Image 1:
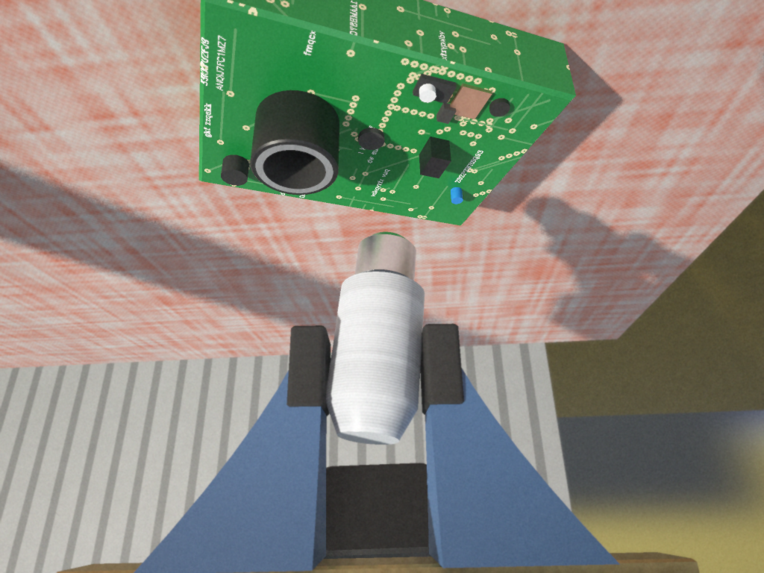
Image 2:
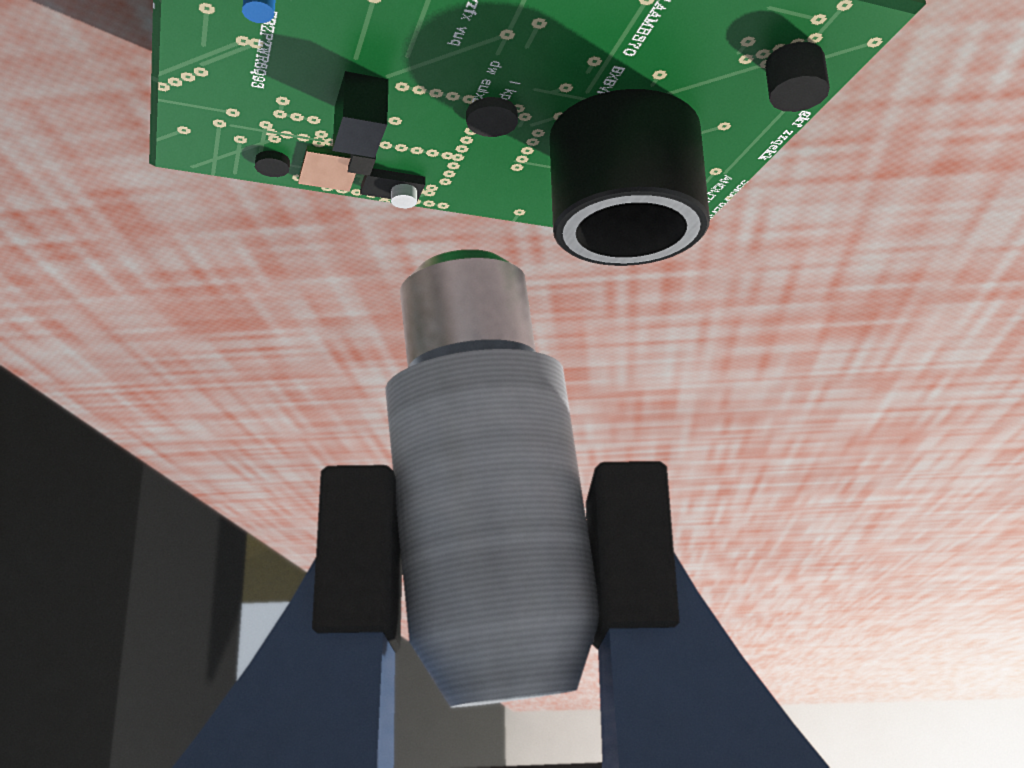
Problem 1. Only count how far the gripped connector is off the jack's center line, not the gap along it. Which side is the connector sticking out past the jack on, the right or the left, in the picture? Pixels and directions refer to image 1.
right

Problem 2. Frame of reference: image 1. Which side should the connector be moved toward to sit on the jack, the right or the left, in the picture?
left

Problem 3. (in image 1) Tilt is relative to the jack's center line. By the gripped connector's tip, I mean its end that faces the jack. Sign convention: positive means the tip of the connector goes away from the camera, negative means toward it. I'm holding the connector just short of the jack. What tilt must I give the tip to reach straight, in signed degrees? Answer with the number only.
-2

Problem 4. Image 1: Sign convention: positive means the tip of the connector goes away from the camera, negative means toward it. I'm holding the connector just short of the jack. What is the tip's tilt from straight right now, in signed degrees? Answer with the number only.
2

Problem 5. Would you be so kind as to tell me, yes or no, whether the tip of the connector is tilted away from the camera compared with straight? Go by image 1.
Yes

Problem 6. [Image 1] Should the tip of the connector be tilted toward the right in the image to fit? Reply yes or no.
no

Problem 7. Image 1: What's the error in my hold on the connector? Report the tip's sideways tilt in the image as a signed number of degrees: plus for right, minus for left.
6°

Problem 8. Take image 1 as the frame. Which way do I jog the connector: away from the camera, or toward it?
toward

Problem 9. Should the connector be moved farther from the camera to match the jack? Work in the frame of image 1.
No
